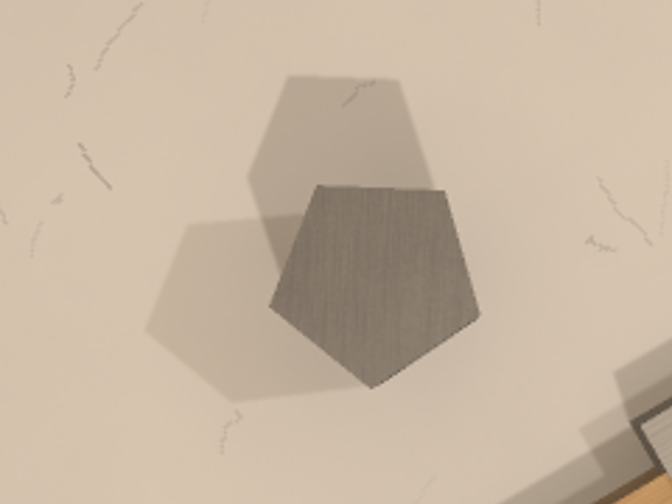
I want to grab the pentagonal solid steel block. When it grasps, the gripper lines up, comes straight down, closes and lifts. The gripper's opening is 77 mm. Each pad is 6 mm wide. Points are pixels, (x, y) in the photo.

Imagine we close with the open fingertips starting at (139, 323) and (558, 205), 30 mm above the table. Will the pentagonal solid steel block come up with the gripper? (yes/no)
yes
